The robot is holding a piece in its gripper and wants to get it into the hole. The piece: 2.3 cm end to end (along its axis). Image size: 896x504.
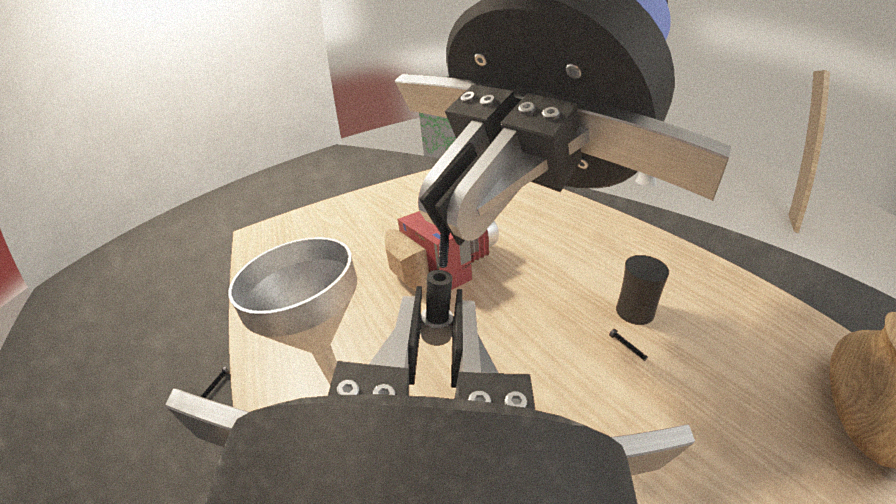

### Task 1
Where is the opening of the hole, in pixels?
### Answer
(439, 277)
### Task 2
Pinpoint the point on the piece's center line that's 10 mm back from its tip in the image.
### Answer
(444, 237)
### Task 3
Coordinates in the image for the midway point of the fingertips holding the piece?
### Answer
(440, 224)
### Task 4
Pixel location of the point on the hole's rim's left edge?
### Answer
(432, 276)
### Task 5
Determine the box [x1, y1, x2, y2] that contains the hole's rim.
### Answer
[432, 273, 446, 281]
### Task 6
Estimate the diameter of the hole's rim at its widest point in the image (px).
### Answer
14 px
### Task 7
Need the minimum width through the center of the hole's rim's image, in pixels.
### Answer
8 px
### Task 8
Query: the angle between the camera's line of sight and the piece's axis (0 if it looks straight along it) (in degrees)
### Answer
56°
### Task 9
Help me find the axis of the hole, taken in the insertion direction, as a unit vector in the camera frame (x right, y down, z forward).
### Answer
[-0.06, 0.85, 0.52]
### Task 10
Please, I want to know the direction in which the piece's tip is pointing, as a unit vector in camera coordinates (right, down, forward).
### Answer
[-0.06, 0.85, 0.52]
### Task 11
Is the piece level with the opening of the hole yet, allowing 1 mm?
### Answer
yes
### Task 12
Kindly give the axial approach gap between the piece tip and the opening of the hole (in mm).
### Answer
0.6 mm
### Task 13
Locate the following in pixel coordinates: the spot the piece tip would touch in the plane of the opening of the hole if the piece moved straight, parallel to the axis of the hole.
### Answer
(442, 267)
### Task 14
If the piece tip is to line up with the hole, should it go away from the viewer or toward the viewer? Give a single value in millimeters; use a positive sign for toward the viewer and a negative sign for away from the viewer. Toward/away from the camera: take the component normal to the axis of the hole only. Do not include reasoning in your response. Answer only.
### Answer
+5.3
